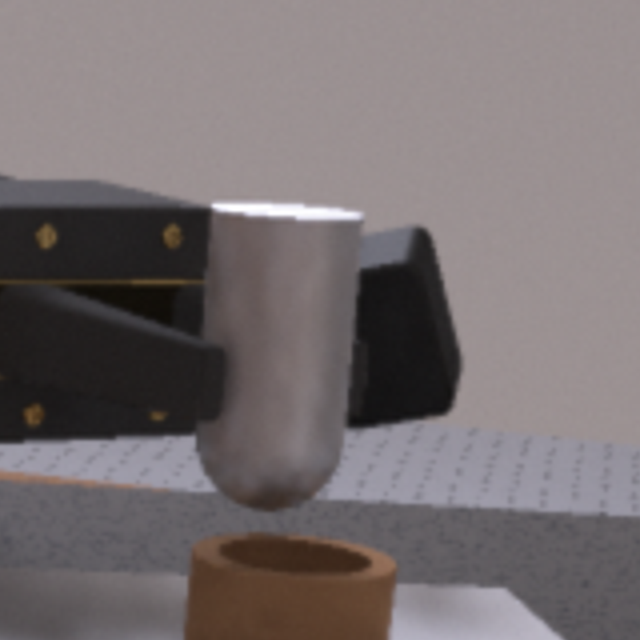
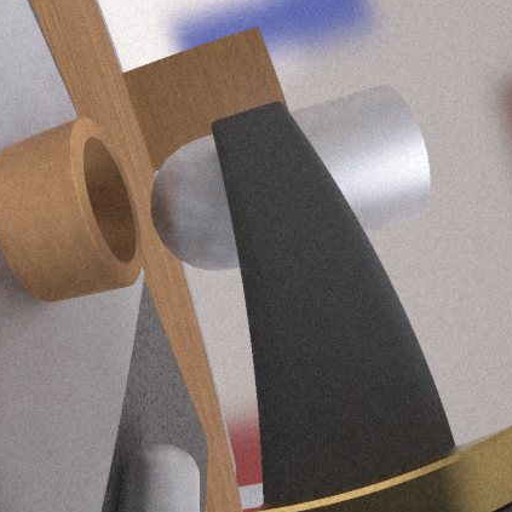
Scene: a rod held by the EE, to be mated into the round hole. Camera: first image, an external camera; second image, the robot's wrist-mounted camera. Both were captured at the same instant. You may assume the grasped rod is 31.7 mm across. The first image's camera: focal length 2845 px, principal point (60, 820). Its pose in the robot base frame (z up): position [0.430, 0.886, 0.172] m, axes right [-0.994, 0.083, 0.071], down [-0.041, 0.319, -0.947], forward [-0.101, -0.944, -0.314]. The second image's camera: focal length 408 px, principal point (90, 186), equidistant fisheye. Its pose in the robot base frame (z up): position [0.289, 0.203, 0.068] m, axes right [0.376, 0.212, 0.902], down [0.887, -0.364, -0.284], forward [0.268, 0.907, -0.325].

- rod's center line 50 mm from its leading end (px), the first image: (282, 272)
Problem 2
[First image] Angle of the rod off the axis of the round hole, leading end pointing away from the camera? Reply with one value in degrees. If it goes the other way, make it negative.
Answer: -2
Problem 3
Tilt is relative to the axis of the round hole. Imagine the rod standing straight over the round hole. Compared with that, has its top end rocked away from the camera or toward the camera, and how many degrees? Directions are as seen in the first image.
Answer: Away from the camera, 2 degrees.
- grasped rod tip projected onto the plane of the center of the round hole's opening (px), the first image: (260, 550)
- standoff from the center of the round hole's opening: 9.2 mm
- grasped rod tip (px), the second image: (155, 219)
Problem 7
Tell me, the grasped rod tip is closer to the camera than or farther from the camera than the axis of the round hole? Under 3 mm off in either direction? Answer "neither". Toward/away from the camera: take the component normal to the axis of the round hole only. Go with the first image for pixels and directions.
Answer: neither
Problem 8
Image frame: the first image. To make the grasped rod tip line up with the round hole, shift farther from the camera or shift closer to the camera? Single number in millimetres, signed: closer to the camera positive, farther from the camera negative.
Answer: 2.1
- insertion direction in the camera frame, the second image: [-0.90, 0.28, 0.33]
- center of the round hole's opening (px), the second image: (112, 199)
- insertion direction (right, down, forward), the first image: [-0.07, 0.95, 0.31]
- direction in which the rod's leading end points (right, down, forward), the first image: [-0.06, 0.96, 0.28]
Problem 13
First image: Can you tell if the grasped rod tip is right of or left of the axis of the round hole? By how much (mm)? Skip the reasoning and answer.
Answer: left, 7.4 mm
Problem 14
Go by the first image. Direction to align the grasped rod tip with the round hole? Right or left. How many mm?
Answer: right, 7.4 mm
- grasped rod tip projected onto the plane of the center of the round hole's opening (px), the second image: (120, 229)
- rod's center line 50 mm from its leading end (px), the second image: (353, 164)
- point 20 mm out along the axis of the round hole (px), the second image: (188, 176)
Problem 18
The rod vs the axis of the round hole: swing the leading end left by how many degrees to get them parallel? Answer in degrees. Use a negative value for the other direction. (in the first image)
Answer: 1
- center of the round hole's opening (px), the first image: (294, 556)
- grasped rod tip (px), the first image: (264, 508)
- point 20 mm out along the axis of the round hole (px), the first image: (303, 464)
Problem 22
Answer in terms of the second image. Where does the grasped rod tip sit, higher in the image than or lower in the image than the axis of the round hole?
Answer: lower
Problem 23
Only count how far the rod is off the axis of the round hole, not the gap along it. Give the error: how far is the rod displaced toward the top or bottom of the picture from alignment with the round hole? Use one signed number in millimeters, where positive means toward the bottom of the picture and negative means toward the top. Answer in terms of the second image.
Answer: +7.7 mm
